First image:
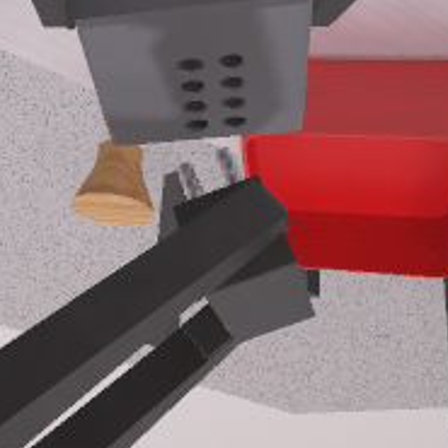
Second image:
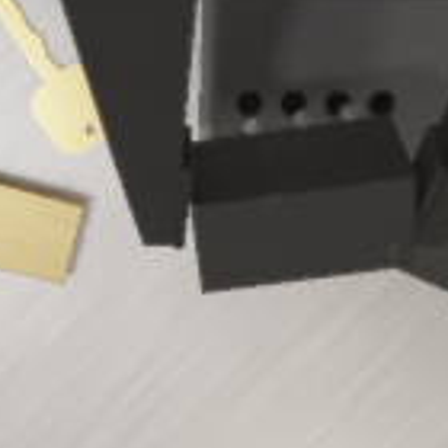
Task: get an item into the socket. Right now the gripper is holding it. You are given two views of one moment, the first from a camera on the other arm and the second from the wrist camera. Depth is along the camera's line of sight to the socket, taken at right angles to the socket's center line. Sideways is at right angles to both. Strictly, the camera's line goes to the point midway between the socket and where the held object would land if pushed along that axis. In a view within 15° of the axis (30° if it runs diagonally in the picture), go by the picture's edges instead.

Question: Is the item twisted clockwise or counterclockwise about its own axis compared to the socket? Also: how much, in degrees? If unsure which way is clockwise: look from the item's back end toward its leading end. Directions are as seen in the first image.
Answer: 9° counterclockwise
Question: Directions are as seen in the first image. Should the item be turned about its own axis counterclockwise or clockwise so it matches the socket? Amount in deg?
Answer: 9° clockwise
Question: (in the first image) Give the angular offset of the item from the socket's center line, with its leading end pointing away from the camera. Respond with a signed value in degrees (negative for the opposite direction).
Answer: 1
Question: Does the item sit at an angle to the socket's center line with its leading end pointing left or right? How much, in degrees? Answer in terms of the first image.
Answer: 14° left
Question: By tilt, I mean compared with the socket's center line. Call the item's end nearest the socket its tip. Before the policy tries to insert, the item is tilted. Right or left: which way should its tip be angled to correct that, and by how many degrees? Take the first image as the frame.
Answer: Right, 14 degrees
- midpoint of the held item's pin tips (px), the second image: (279, 142)
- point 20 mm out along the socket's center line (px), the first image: (223, 182)
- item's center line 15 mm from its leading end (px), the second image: (292, 192)
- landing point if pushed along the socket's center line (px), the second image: (267, 116)
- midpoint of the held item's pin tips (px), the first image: (214, 183)
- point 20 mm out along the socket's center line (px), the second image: (335, 159)
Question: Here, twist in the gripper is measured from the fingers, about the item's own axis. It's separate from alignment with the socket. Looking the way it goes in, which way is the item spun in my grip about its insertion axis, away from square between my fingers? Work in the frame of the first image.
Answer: Counterclockwise
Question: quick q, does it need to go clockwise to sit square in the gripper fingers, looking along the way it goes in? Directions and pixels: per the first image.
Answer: yes
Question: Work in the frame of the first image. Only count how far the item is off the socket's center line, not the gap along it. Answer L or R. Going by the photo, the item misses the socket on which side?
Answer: L
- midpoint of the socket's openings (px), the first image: (213, 96)
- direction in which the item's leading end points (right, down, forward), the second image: [-0.03, -0.64, 0.77]
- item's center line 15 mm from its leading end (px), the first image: (240, 248)
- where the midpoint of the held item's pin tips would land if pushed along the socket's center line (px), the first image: (207, 118)
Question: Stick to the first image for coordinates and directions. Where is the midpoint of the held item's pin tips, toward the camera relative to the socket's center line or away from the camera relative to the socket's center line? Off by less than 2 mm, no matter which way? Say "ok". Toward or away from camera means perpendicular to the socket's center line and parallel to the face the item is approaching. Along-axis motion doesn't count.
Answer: away
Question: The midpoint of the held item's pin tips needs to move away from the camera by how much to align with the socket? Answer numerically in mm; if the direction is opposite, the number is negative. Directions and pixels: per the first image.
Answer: -8.9
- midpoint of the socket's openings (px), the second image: (314, 125)
